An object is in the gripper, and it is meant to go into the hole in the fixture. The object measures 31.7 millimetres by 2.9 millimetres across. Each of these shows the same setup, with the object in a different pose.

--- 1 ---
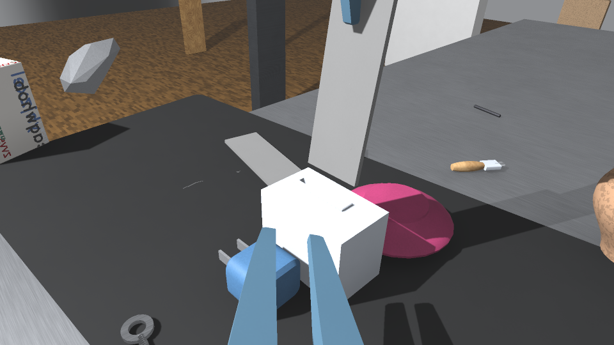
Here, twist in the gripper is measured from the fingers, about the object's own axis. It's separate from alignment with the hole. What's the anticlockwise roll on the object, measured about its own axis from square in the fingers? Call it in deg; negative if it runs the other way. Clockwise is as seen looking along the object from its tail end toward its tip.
0
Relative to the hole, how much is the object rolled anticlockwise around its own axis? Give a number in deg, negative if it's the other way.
2
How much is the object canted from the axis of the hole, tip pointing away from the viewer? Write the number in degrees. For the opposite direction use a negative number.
-7

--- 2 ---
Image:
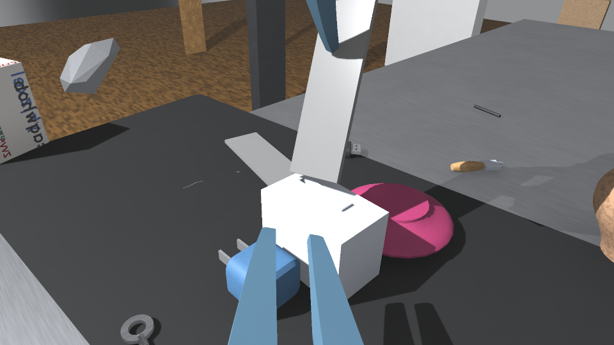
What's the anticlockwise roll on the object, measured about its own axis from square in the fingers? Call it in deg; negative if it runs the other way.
26
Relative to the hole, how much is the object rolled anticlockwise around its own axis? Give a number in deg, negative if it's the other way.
8
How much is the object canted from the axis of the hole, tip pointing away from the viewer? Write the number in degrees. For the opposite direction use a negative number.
-29

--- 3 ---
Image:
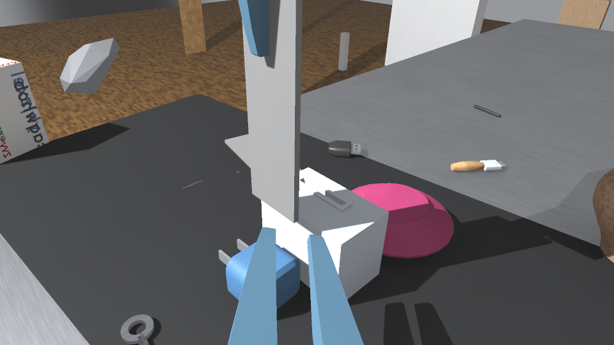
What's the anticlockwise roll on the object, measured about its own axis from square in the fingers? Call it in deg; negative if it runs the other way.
0
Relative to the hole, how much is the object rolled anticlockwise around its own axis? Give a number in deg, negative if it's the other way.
0
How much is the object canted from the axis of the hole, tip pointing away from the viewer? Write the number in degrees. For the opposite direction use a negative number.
0
